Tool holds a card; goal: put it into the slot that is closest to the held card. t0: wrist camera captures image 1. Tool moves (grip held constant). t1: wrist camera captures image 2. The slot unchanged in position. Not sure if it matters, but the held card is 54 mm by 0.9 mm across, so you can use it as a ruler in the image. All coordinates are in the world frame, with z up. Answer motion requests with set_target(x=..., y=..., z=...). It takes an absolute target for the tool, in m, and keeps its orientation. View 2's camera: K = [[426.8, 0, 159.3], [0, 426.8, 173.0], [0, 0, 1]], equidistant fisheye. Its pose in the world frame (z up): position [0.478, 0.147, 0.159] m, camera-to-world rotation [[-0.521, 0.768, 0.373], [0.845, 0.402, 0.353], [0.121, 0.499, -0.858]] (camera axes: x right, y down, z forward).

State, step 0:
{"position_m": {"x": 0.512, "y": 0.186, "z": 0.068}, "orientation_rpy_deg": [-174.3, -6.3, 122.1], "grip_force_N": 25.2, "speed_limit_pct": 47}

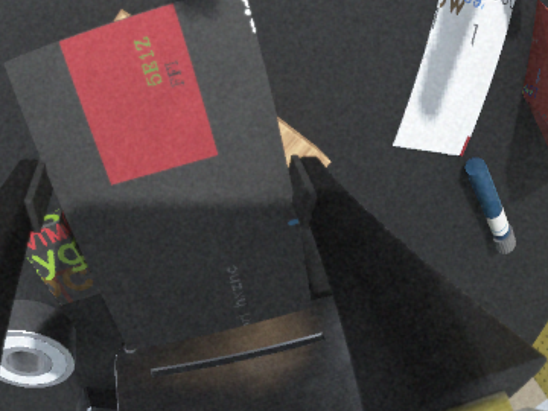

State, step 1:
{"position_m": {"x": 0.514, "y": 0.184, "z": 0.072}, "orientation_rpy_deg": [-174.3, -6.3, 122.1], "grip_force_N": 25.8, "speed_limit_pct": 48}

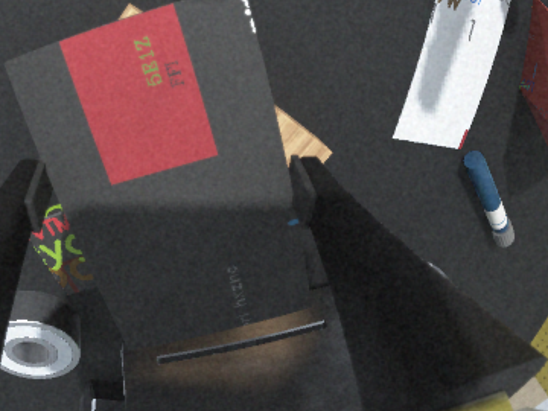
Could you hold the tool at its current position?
set_target(x=0.514, y=0.184, z=0.072)
